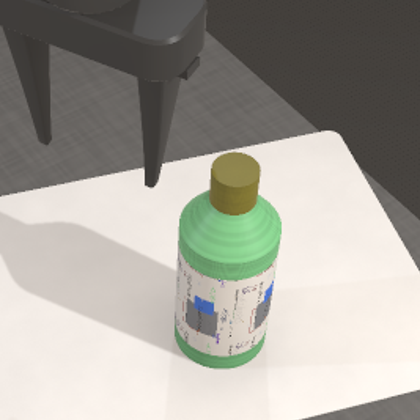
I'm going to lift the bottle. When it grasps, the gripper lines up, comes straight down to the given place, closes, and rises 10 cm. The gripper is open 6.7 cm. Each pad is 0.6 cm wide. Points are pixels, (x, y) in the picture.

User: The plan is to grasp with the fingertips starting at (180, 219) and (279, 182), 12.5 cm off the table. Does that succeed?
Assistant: Yes.
